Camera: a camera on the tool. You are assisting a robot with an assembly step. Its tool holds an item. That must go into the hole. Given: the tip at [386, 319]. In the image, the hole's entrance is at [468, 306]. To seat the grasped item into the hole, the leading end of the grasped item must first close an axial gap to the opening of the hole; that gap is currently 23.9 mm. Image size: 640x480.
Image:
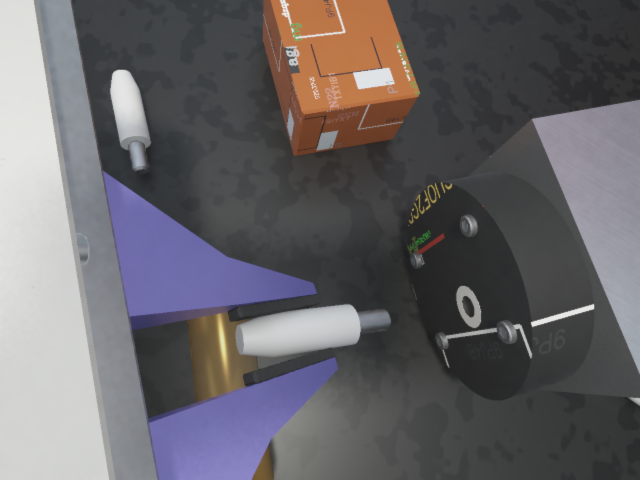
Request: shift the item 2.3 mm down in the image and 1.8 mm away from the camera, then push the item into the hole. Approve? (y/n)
No. Swing the item's rear end 5.5 degrees down in the image and 16.6 degrees away from the camera, pivoting on its tip. Then make that move, and push it straight in.
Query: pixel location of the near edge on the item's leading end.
[390, 318]
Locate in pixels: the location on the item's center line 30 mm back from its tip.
[277, 334]
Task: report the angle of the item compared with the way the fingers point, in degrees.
23.9 degrees
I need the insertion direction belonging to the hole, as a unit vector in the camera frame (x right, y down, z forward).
[0.96, -0.21, 0.20]
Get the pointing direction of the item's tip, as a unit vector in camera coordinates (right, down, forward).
[0.90, -0.03, 0.44]
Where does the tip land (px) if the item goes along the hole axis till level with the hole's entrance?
[468, 297]
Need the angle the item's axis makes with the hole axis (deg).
17.4 degrees
